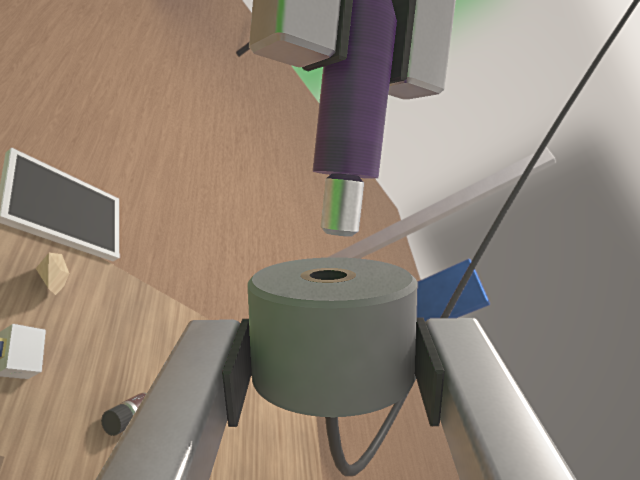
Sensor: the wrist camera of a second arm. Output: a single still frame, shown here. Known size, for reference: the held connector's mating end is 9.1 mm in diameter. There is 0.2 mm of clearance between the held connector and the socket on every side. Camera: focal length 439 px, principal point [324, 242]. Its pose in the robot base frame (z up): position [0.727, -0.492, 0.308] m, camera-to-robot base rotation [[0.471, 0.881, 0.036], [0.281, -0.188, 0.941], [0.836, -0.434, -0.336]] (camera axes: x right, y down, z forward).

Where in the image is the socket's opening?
[328, 275]

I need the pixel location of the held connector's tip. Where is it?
[338, 234]

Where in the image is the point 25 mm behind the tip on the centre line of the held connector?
[350, 126]

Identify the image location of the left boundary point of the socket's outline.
[309, 275]

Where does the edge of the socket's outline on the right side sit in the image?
[347, 274]

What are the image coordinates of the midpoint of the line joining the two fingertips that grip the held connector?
[354, 75]

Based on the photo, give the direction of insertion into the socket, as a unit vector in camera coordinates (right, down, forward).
[0.01, 0.98, 0.19]

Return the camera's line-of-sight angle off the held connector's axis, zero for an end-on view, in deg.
86

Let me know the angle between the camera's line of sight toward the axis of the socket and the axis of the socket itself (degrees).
75

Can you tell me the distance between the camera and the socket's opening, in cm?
11.0 cm

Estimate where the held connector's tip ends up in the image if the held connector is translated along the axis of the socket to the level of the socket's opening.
[339, 279]

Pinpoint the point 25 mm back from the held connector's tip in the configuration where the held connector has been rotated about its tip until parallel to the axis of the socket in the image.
[338, 124]

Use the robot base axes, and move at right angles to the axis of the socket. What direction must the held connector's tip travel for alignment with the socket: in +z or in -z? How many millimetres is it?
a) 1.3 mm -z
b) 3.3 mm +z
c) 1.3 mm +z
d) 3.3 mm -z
d

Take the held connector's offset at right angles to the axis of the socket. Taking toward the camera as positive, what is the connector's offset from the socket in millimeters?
4.5 mm

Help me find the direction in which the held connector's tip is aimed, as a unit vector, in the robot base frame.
[0.83, -0.12, -0.55]

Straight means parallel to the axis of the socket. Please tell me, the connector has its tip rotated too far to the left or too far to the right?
Too far to the left.

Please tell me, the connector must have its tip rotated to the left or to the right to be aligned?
To the right.

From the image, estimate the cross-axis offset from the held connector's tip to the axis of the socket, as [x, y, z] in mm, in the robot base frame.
[-1.8, 3.6, -3.3]

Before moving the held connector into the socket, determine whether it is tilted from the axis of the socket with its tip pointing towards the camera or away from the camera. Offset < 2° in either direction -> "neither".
Towards

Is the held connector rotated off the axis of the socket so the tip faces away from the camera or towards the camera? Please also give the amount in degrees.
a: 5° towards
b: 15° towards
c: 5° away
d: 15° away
a
